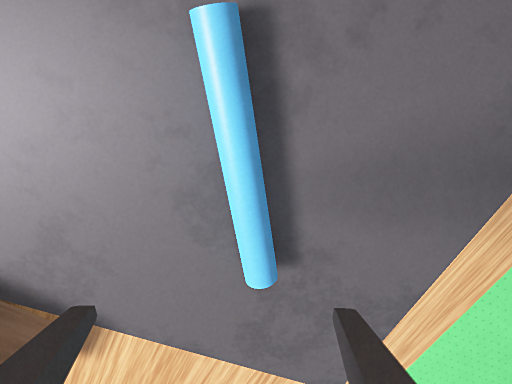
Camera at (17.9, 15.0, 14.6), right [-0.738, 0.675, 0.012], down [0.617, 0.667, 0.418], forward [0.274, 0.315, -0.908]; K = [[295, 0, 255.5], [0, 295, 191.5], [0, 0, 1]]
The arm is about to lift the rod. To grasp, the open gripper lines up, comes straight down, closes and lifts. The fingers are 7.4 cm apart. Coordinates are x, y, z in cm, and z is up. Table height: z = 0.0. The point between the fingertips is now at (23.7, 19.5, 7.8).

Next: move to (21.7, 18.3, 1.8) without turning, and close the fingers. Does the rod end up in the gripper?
No.
